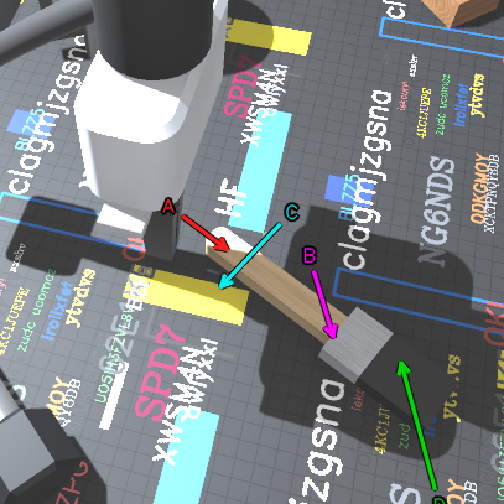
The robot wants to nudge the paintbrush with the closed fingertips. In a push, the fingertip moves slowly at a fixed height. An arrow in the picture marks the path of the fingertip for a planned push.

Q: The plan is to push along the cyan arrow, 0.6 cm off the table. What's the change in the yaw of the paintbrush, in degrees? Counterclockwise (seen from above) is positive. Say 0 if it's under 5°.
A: 21
